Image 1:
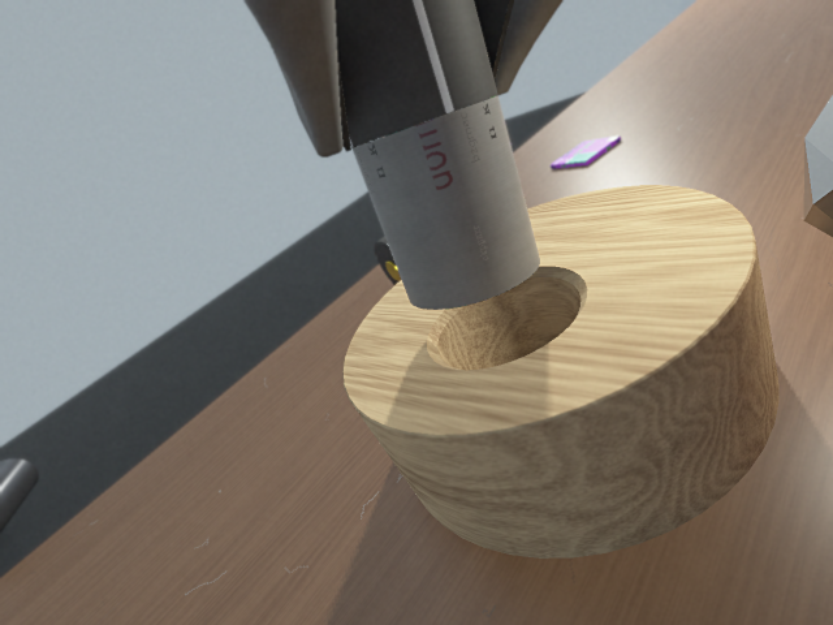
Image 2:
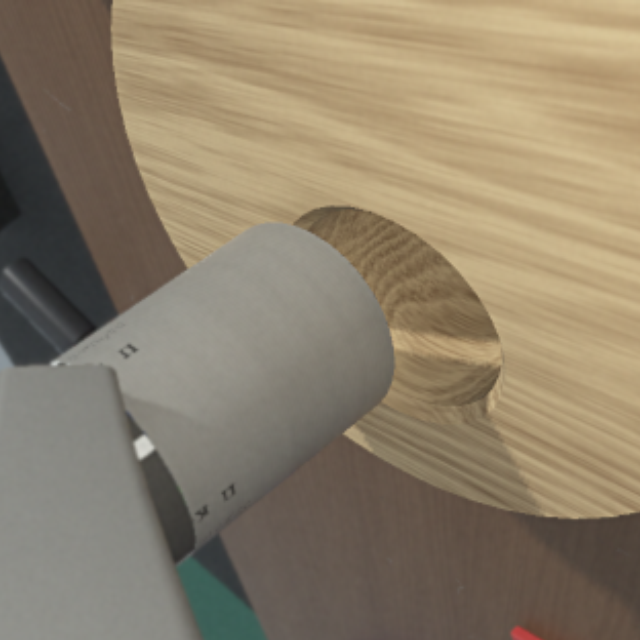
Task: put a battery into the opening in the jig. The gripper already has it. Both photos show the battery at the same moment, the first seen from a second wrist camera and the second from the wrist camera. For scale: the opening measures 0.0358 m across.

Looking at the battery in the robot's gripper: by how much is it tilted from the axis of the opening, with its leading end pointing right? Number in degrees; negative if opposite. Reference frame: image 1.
-7.4
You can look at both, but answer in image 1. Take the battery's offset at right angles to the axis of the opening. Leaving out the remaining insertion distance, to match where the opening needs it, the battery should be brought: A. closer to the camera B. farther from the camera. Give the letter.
A
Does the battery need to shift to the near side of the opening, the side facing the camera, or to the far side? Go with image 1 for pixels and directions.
near
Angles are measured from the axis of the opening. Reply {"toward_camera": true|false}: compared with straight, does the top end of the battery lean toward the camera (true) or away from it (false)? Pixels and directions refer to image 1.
{"toward_camera": false}
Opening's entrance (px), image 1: [502, 312]
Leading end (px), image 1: [473, 278]
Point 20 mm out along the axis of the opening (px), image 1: [468, 239]
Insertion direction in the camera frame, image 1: [0.43, 0.80, 0.42]
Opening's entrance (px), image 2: [382, 322]
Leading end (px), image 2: [304, 323]
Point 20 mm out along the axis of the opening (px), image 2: [285, 408]
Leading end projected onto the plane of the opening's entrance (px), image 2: [341, 290]
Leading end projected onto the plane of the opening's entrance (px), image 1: [485, 304]
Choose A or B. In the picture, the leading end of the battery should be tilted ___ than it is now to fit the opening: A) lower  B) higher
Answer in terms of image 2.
B
